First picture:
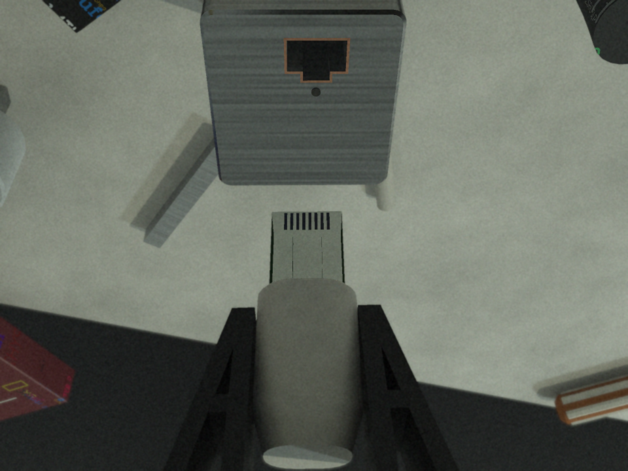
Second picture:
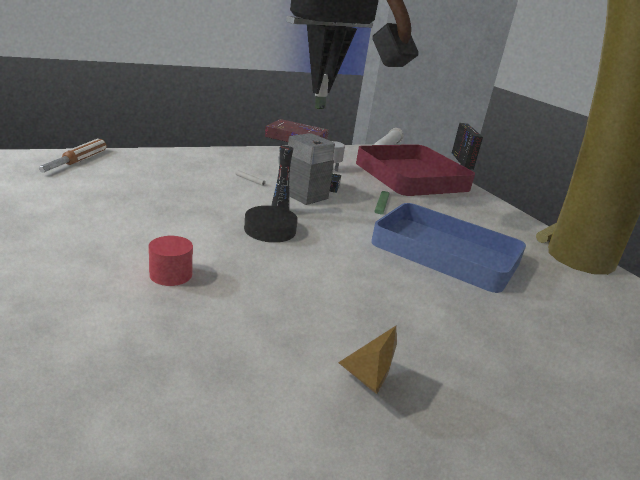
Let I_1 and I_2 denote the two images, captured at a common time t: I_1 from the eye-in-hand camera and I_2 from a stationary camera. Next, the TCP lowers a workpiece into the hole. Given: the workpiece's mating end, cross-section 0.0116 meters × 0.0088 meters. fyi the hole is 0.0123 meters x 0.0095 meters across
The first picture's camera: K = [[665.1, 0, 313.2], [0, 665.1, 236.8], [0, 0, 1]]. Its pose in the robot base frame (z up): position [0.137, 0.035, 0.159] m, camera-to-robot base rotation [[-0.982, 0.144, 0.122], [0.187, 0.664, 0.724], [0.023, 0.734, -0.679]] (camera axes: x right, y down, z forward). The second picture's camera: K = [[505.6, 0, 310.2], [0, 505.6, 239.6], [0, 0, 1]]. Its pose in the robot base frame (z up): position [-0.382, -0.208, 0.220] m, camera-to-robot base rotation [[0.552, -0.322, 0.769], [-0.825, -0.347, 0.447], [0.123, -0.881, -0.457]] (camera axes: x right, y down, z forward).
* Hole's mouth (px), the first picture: (316, 56)
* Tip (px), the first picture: (307, 222)
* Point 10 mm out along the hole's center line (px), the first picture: (318, 84)
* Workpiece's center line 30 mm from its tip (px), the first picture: (307, 387)
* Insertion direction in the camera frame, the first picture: [-0.02, -0.73, 0.68]
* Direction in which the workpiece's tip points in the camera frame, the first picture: [-0.01, -0.80, 0.60]
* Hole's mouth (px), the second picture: (318, 143)
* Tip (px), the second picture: (320, 108)
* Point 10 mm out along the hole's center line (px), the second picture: (319, 135)
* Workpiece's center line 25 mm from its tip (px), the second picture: (321, 87)
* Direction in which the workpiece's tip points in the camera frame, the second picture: [-0.06, 0.92, 0.39]
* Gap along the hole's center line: 41.3 mm
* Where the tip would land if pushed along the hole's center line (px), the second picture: (315, 141)
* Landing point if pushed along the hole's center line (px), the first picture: (303, 82)

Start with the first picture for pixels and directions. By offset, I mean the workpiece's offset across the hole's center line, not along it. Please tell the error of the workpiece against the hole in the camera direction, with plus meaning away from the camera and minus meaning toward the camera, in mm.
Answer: +6.3 mm

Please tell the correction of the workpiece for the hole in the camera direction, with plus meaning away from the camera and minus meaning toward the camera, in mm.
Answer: -6.3 mm

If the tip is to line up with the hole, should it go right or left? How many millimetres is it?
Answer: Right, 2.9 mm

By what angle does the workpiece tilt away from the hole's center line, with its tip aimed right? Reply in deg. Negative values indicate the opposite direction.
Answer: 1

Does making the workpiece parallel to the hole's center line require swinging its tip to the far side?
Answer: Yes

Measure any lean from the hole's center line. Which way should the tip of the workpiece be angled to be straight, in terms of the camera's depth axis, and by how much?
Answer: Away from the camera, 6°

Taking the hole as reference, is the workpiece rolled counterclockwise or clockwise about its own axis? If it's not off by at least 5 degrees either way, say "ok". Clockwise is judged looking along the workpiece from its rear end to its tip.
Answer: ok
